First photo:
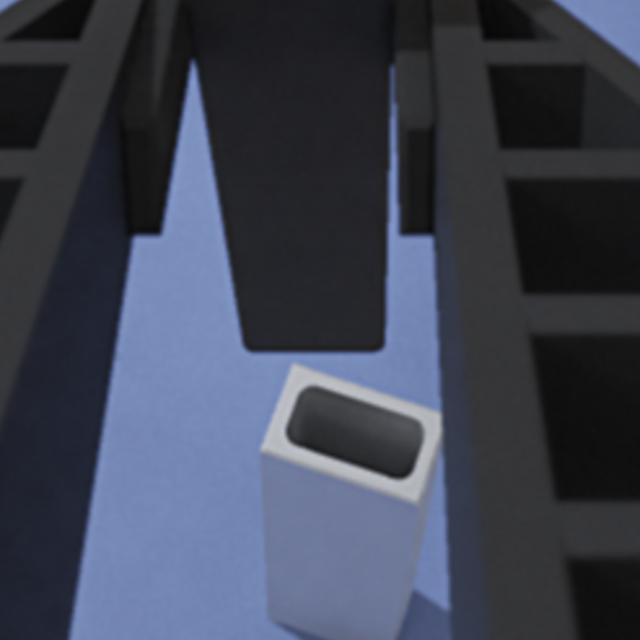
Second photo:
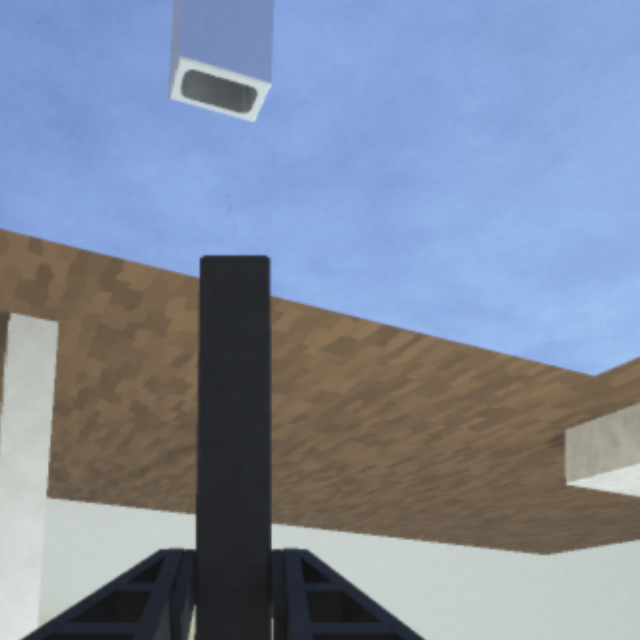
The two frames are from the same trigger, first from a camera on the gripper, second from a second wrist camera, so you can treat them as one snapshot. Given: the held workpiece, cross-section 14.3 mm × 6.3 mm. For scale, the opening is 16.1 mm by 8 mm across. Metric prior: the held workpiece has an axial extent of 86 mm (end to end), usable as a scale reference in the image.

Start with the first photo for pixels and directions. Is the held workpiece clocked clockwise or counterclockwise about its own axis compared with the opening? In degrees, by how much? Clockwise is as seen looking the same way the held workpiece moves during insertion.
counterclockwise, 19 degrees

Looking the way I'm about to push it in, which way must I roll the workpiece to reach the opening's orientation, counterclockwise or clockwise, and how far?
Clockwise, 19°.

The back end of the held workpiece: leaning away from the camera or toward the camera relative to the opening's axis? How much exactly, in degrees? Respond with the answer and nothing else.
toward, 2 degrees

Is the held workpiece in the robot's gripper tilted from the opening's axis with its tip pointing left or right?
right

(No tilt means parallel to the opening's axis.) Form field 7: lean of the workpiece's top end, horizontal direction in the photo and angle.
Left, 2°

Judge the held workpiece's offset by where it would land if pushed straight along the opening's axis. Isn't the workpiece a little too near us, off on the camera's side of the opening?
Yes

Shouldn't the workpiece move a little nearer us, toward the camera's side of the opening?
No
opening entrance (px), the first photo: (355, 432)
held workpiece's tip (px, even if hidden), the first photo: (314, 325)
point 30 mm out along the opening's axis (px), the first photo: (363, 338)
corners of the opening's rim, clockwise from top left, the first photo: (302, 380), (430, 422), (409, 485), (279, 441)
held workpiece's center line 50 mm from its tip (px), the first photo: (298, 103)
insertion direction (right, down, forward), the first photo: [-0.03, 0.51, 0.86]
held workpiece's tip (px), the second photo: (235, 261)
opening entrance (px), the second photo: (218, 92)
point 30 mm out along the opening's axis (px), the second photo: (212, 223)
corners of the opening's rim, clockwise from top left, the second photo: (186, 67), (260, 89), (248, 115), (177, 95)
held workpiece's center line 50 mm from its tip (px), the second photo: (234, 499)
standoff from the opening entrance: 39.9 mm
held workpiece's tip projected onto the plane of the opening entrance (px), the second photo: (242, 83)
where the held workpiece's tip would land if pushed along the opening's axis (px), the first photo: (310, 453)

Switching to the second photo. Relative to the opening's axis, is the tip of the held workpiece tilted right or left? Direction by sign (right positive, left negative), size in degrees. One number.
-2

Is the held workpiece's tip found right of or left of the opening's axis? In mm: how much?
right, 5.0 mm

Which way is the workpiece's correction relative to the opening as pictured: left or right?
Left
